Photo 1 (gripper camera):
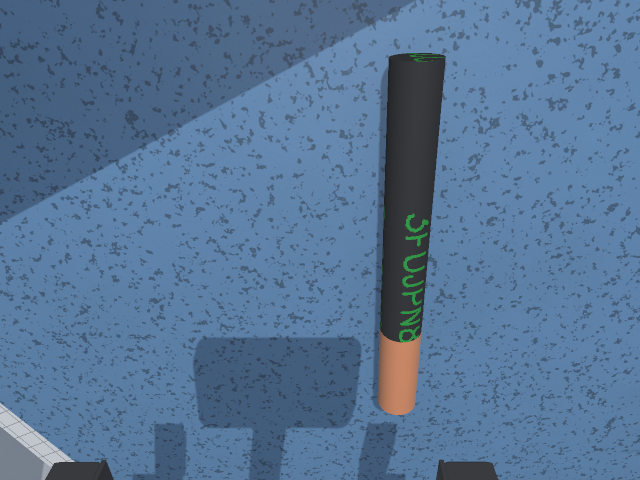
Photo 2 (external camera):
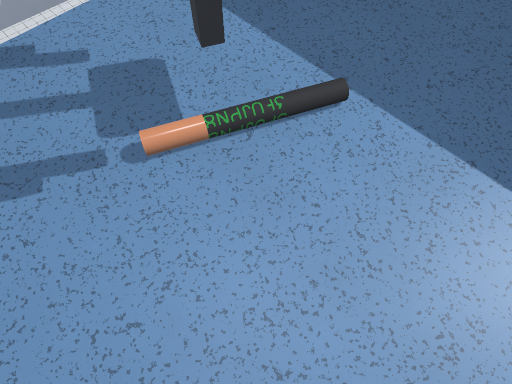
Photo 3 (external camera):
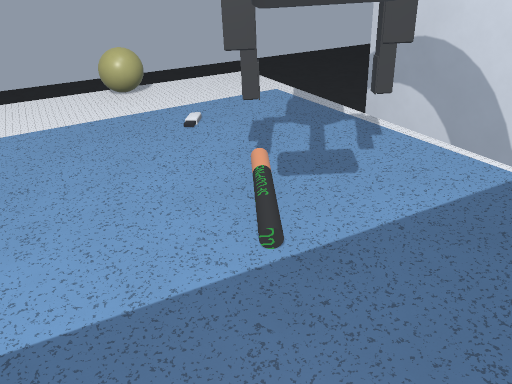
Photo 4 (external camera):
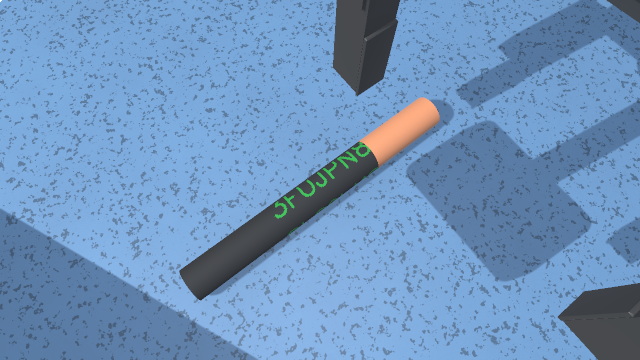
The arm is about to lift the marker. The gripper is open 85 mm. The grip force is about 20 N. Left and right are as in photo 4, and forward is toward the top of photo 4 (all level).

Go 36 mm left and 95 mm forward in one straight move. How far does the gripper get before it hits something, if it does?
All the way
